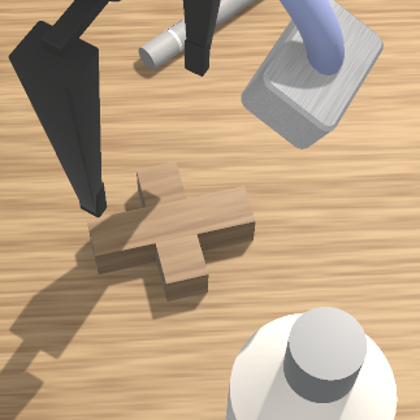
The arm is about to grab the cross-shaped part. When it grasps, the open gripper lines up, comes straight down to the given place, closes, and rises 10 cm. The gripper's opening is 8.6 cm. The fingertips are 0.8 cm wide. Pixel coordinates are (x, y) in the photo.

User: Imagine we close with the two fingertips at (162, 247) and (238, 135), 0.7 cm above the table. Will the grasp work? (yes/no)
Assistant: no
